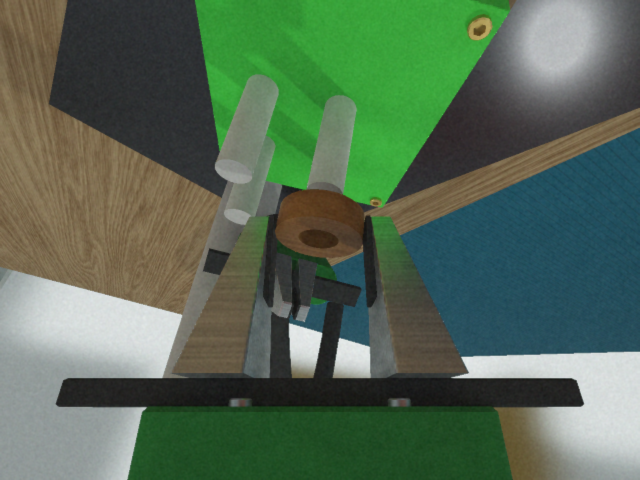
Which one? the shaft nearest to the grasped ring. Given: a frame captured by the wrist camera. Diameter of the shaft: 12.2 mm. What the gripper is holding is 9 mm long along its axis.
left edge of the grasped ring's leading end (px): [280, 206]

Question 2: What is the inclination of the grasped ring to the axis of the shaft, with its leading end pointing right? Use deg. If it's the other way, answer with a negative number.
-2

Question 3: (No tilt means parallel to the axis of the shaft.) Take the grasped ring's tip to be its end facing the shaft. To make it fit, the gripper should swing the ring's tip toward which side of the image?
Right
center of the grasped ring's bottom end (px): [322, 213]
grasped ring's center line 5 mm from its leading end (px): [320, 226]
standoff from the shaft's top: 7 mm
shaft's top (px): [324, 193]
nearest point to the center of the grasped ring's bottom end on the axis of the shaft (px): [321, 211]
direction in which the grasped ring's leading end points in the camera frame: [0.13, -0.89, 0.44]

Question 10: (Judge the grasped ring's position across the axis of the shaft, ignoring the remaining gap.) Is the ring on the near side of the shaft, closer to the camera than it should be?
No

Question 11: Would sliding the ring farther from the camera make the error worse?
Yes
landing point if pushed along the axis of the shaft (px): [325, 195]
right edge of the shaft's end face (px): [342, 196]

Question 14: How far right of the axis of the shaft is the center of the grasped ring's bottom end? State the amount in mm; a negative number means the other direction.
0
